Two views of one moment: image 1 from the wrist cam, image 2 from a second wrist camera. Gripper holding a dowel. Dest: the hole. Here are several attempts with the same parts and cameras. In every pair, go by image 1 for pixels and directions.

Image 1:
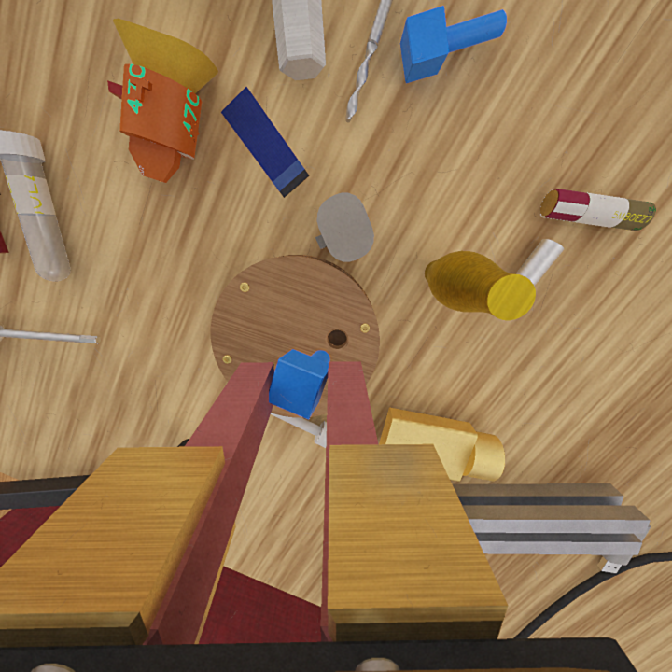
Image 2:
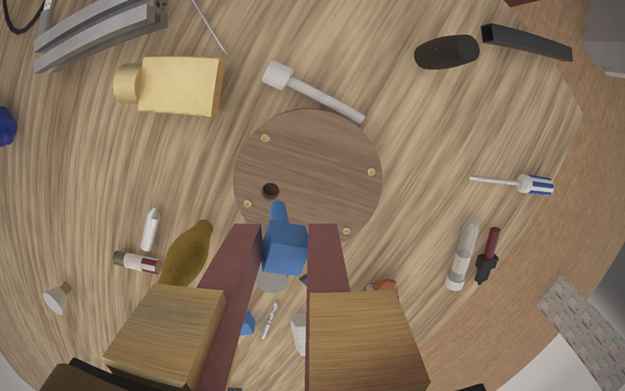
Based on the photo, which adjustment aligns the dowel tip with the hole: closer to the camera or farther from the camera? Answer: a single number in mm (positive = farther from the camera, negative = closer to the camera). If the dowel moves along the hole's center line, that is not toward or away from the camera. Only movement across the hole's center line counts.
-2.2
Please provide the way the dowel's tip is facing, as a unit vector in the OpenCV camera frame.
[0.18, -0.18, 0.97]

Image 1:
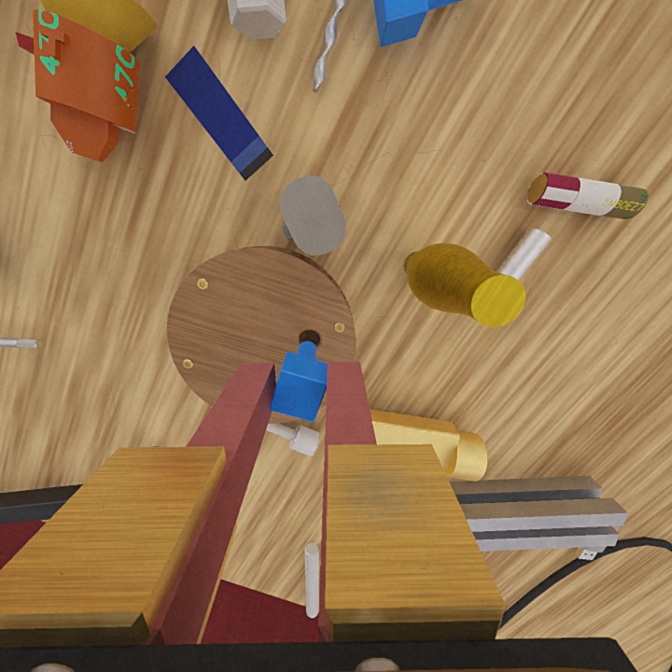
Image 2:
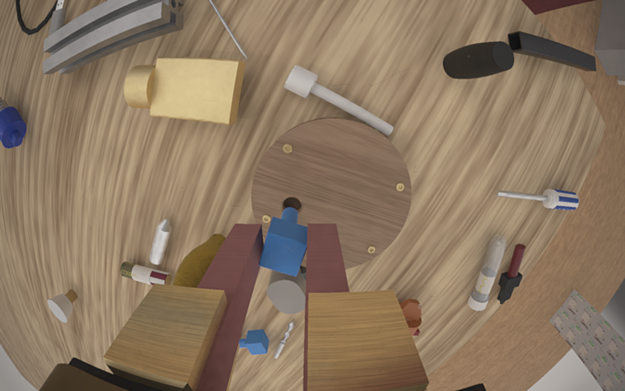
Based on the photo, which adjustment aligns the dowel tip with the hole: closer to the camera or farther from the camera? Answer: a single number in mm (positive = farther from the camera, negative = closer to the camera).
0.0
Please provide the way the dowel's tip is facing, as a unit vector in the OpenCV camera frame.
[-0.01, -0.35, 0.94]

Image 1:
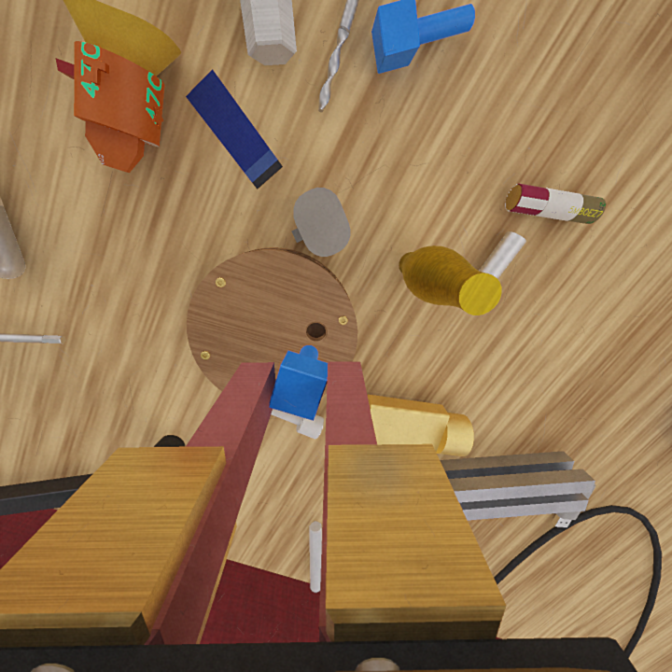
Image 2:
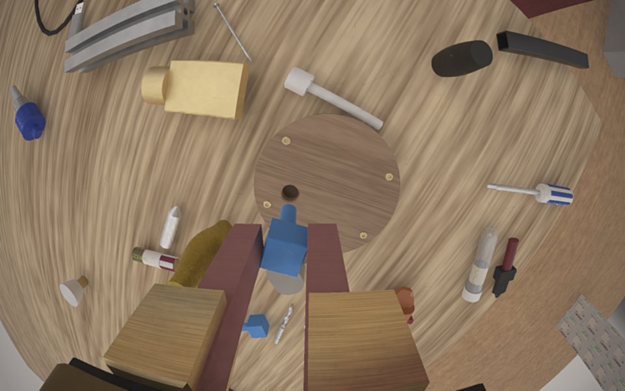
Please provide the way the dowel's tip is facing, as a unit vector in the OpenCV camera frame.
[0.01, -0.27, 0.96]

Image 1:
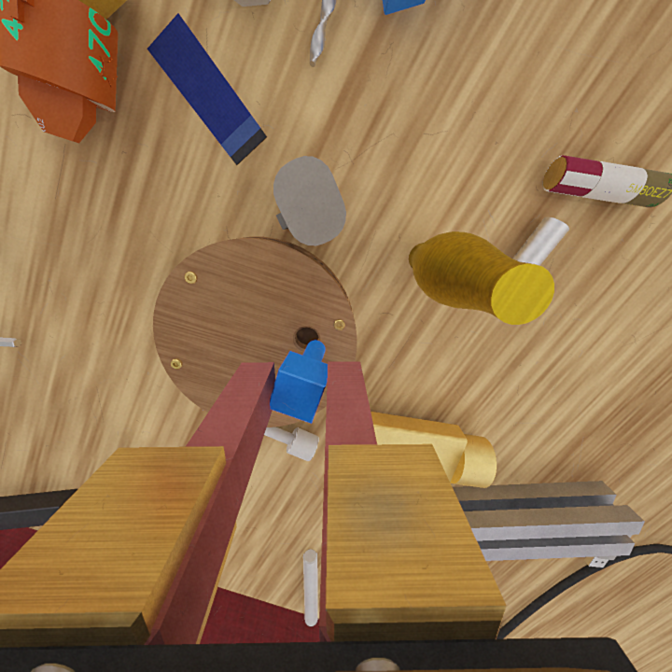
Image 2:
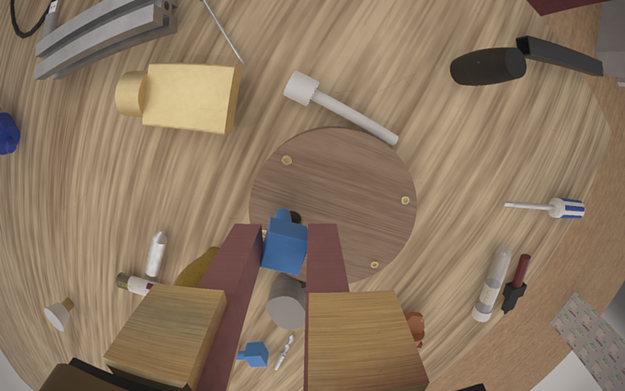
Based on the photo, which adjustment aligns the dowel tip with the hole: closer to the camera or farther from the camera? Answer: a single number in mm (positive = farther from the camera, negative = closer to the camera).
-3.2
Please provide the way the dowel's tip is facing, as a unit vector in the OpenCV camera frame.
[0.11, -0.36, 0.93]
